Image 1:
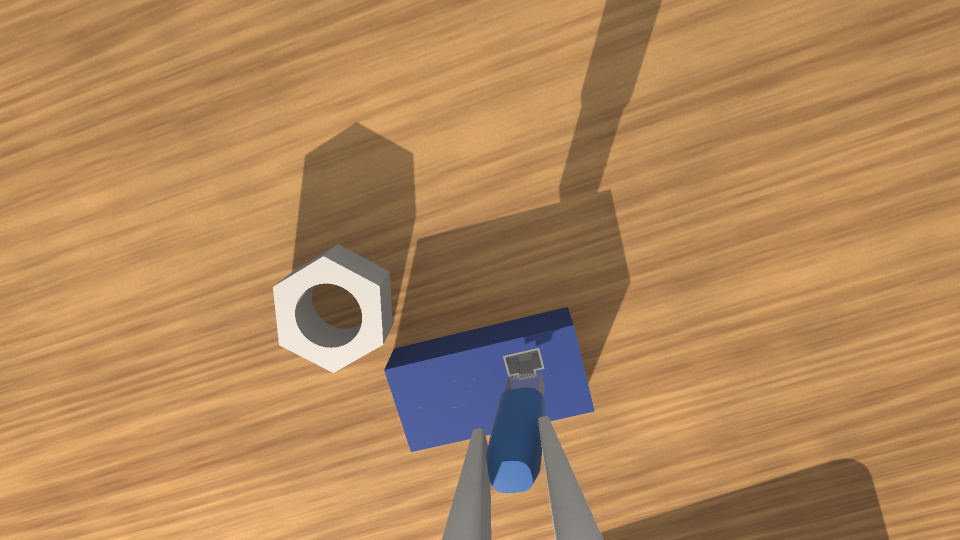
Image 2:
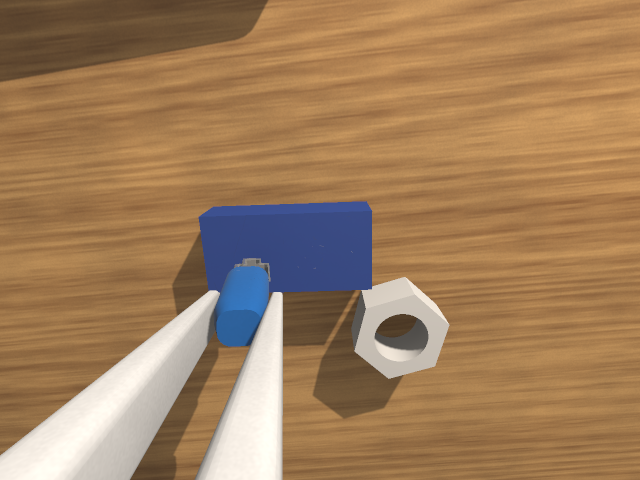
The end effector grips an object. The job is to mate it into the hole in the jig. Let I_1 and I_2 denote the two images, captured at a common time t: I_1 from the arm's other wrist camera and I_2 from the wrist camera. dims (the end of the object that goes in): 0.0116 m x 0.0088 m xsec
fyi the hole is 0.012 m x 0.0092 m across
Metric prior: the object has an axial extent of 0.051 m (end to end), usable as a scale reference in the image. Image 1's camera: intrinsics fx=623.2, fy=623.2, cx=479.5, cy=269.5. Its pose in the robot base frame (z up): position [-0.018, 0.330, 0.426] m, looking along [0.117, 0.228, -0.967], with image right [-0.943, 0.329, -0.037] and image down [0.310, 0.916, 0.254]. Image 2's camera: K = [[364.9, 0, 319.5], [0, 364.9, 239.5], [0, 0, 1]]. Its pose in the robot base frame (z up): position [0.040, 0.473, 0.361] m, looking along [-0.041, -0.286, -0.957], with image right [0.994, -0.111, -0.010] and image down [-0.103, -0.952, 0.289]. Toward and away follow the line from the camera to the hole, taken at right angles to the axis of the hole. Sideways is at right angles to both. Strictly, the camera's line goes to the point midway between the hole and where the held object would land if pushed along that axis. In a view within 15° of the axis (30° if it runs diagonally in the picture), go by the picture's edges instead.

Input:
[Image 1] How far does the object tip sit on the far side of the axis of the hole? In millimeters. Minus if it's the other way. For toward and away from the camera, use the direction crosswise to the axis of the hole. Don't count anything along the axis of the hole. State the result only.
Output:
3.8

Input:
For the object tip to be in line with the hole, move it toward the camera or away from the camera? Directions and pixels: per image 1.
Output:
toward

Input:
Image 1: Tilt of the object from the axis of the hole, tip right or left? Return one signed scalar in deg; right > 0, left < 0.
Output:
7

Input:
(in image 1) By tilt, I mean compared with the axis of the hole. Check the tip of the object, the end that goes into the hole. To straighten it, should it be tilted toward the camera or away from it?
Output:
Away from it

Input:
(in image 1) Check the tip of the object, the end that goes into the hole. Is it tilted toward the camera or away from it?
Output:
Toward the camera

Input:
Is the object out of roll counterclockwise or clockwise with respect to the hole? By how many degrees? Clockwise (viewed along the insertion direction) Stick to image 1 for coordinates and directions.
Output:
clockwise, 3 degrees
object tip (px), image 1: (526, 381)
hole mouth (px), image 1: (523, 362)
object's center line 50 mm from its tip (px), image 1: (511, 474)
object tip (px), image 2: (250, 271)
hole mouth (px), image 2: (254, 272)
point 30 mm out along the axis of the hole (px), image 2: (238, 304)
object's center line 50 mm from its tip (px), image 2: (239, 326)
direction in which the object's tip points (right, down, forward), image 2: [-0.13, -0.22, 0.97]
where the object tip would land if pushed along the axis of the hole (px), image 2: (253, 264)
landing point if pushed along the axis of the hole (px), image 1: (525, 372)

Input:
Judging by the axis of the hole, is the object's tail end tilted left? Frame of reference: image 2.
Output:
no
